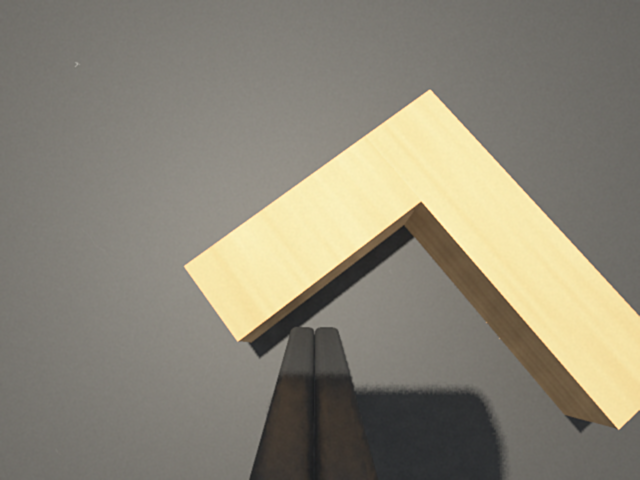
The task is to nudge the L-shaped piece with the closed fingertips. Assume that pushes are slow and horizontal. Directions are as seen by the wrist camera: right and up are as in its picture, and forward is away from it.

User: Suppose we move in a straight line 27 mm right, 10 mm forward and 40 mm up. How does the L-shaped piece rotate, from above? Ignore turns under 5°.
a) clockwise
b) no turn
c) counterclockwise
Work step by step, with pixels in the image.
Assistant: The push goes from (314, 335) to (400, 200).
In the image, it goes mostly up.
The center of mass is at (424, 249). Projected to the push's height, it's at (419, 253).
The push's line passes left of the center of mass.
Pushing up, left of the center of mass, turns it clockwise.
Answer: a

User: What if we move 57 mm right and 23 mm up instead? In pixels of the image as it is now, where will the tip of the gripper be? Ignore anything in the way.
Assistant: (510, 257)

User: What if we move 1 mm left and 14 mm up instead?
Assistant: (310, 286)
